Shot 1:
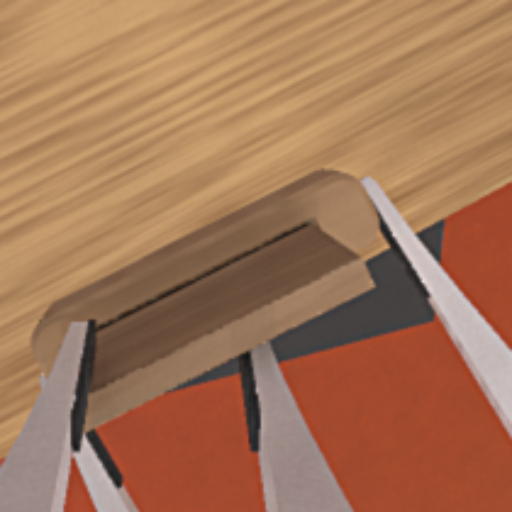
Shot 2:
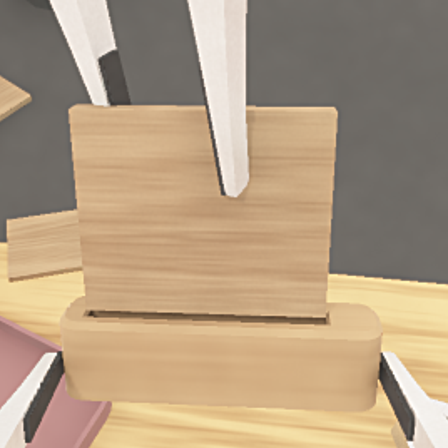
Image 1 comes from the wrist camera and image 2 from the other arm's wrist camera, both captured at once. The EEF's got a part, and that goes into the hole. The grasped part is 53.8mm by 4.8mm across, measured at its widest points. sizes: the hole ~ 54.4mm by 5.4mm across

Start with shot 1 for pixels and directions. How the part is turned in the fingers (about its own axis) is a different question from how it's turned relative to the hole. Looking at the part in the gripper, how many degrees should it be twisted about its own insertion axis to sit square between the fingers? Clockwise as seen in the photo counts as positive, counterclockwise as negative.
27°

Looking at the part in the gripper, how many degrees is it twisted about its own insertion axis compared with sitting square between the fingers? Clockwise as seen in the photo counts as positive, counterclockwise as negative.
-27°

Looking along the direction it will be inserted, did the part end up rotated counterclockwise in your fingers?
Yes
